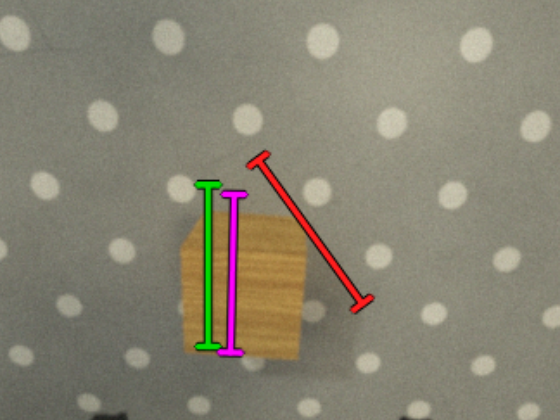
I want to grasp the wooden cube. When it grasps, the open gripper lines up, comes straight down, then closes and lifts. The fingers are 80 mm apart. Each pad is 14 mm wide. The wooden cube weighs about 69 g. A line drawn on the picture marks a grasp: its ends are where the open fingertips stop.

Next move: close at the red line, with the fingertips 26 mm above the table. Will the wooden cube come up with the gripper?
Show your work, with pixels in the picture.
Open fingertips: (258, 160) and (362, 303)
Way in: clear.
The fingers overlap it by 23 mm from their tips.
They only catch its edge, so the first finger pushes it aside.
Answer: No
